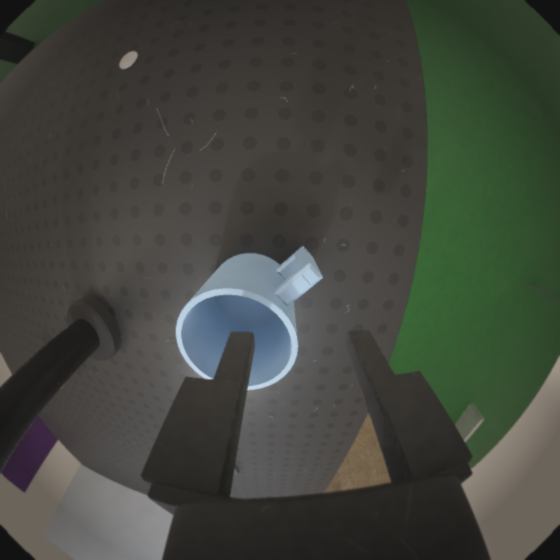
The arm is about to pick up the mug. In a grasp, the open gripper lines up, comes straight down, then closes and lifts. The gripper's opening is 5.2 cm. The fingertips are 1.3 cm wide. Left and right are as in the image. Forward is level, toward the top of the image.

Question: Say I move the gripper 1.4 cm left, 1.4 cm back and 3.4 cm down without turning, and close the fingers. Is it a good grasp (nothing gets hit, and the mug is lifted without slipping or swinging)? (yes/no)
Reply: yes
